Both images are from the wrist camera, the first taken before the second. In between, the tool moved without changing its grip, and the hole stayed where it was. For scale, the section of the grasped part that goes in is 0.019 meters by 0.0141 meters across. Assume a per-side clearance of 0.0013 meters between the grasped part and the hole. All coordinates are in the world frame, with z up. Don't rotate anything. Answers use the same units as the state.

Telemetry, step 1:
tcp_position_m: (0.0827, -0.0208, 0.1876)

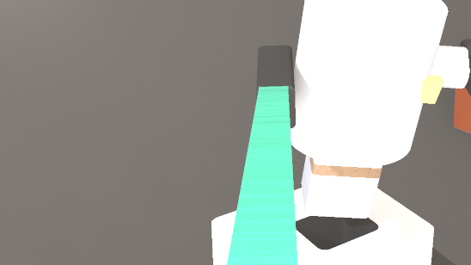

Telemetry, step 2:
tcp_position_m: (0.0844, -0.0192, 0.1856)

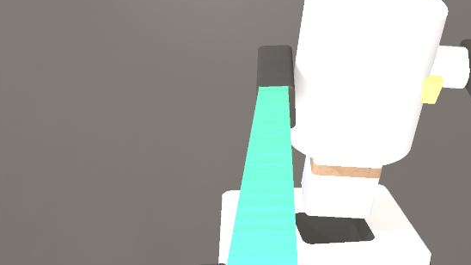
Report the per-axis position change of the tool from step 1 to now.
(0.0017, 0.0016, -0.0020)
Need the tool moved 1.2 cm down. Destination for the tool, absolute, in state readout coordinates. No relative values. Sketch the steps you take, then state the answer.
Now at (0.0844, -0.0192, 0.1856)
Move by (0.0000, 0.0000, -0.0120)
x: 0.0844 + 0.0000 = 0.0844
y: -0.0192 + 0.0000 = -0.0192
z: 0.1856 - 0.0120 = 0.1736
=> (0.0844, -0.0192, 0.1736)
